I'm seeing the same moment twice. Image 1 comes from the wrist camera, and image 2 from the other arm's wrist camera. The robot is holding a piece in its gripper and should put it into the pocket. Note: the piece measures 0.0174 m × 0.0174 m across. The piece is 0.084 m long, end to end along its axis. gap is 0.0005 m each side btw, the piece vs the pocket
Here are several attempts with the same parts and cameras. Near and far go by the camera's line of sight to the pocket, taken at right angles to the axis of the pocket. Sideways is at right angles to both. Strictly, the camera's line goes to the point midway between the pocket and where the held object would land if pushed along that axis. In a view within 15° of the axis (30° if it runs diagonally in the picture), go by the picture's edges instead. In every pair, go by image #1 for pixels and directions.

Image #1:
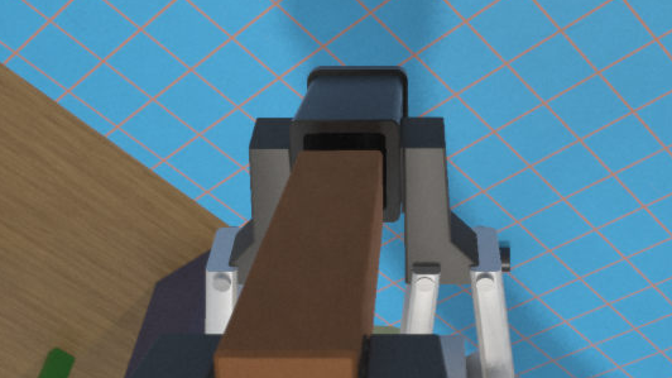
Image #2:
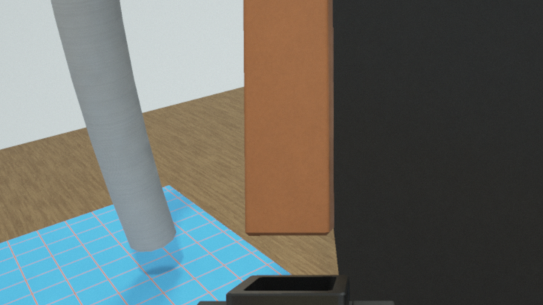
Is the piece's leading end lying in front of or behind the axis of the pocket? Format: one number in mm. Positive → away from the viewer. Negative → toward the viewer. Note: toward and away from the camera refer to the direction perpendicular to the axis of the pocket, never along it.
0
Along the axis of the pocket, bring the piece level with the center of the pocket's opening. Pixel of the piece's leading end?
(345, 172)
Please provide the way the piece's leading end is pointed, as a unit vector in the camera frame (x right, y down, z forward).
[0.02, -0.31, 0.95]
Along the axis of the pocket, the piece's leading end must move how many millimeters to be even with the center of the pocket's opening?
11 mm

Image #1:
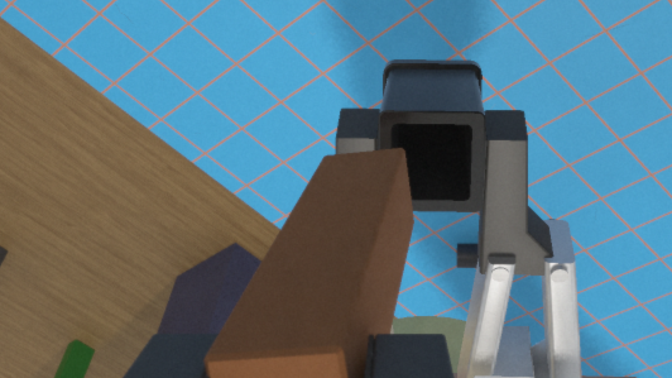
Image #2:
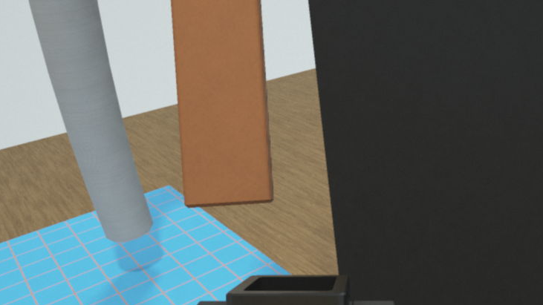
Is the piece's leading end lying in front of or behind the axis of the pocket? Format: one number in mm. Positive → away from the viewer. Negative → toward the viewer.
2
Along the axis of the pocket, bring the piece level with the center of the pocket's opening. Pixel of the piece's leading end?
(374, 164)
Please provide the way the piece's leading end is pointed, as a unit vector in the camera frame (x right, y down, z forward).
[0.09, -0.30, 0.95]
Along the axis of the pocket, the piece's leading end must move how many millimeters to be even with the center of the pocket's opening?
17 mm

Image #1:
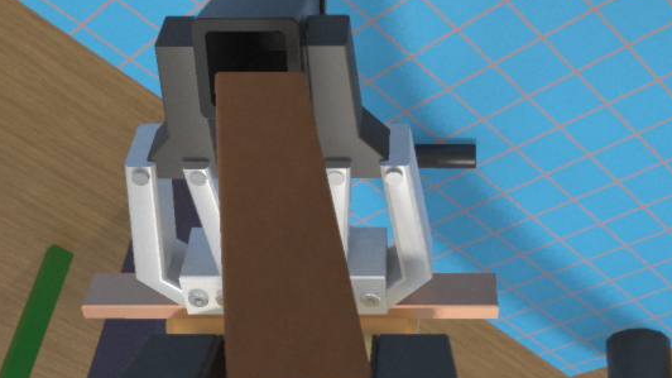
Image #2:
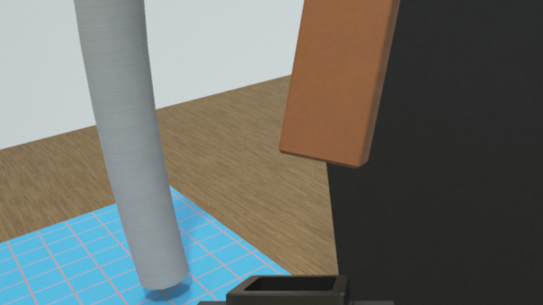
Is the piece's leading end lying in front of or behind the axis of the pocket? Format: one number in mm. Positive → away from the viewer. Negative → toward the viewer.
-4
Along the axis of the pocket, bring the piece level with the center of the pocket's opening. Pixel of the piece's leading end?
(279, 66)
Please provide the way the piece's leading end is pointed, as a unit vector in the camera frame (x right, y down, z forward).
[-0.19, -0.54, 0.82]
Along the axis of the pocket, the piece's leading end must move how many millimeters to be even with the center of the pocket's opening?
27 mm

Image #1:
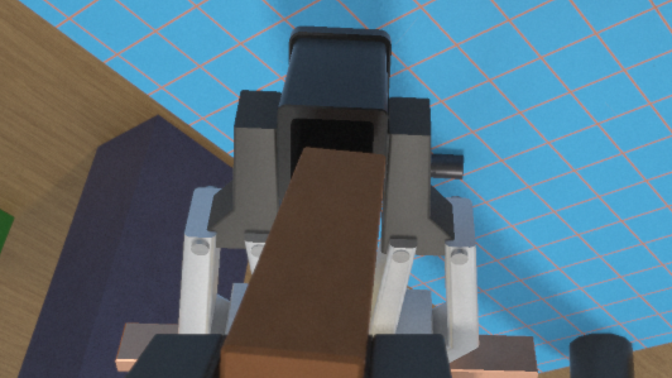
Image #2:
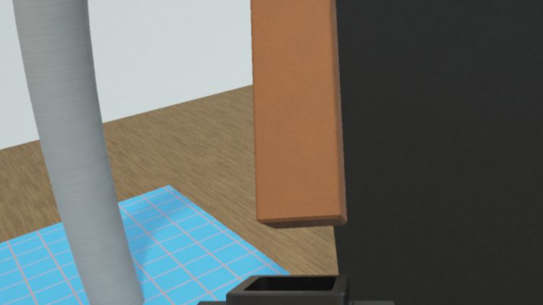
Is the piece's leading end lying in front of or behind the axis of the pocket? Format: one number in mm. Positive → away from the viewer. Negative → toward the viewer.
1
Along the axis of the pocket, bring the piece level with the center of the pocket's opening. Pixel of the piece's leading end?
(343, 161)
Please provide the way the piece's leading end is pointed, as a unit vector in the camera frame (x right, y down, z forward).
[0.02, -0.31, 0.95]
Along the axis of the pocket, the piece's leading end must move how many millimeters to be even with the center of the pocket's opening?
13 mm

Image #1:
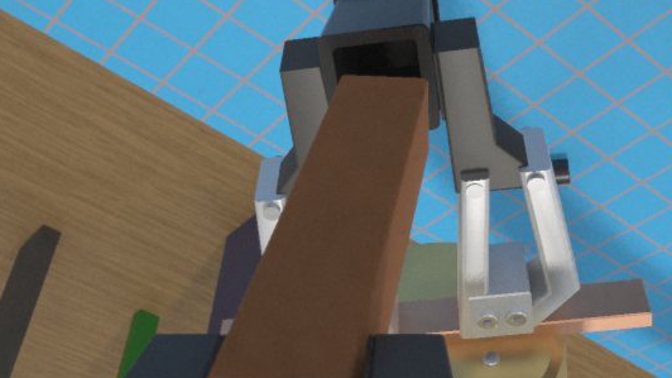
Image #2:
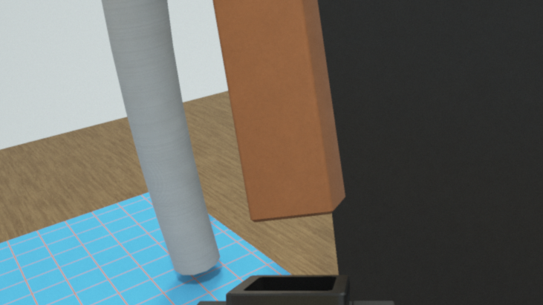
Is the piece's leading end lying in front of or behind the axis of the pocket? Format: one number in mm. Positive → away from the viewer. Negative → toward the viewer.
1
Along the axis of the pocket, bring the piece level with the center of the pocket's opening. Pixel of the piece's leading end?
(390, 90)
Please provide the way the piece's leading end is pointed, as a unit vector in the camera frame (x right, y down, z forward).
[0.14, -0.52, 0.84]
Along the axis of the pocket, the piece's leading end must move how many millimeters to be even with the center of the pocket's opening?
16 mm
